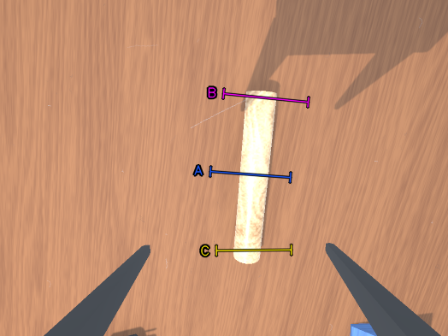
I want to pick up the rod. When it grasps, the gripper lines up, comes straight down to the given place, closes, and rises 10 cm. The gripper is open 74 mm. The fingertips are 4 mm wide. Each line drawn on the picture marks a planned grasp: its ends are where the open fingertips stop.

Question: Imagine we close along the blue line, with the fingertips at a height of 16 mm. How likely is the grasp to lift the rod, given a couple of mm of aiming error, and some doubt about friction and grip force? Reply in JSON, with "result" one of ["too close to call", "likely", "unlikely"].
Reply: {"result": "likely"}
